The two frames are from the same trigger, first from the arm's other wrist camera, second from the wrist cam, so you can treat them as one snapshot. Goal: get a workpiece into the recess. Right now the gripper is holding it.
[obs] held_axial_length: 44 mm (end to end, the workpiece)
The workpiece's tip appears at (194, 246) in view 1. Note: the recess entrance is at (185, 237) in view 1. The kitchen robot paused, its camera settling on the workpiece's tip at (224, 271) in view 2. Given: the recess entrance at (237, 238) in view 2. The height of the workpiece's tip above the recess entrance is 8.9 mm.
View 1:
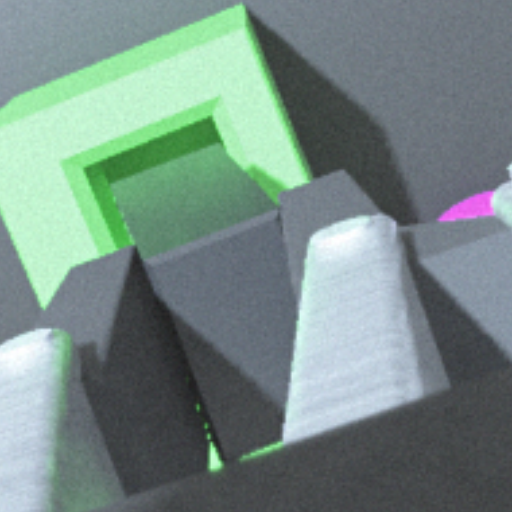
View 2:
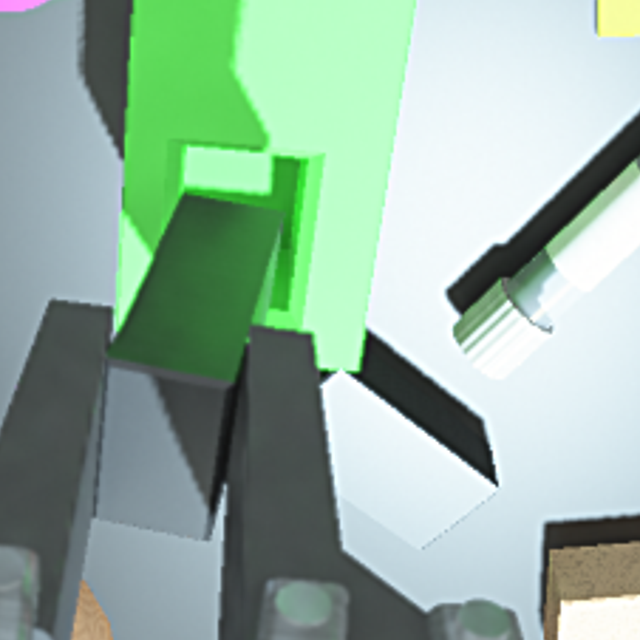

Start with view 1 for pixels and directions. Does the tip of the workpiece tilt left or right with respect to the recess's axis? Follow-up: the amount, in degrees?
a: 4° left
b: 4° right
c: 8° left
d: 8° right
c
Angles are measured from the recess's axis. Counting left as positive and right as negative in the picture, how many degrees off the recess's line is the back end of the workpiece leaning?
-8°
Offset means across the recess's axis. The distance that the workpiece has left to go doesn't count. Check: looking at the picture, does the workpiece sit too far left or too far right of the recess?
Too far right
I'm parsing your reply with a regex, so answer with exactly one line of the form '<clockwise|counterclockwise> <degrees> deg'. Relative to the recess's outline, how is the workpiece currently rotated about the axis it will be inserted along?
clockwise 2 deg
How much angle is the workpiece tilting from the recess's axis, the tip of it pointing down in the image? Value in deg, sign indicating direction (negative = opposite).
0
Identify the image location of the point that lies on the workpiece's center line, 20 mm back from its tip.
(217, 284)
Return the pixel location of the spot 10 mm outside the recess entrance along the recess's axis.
(183, 254)
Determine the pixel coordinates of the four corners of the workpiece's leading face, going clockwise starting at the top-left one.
(116, 186), (214, 149), (271, 305), (175, 342)
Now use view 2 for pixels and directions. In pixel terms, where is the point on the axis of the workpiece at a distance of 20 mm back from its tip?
(197, 345)
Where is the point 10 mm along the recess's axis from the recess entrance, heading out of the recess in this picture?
(234, 275)
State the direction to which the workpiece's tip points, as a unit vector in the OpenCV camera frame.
[0.12, -0.44, 0.89]
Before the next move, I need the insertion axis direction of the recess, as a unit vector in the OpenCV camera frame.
[-0.01, -0.51, 0.86]
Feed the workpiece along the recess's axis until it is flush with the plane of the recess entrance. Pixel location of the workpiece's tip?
(226, 238)
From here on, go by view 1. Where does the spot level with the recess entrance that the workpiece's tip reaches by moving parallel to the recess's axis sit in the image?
(196, 232)
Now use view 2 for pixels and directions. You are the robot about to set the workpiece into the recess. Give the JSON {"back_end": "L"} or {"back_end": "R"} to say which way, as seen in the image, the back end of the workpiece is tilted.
{"back_end": "L"}
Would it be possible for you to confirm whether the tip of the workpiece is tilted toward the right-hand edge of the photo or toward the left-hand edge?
It is tilted toward the right-hand edge.
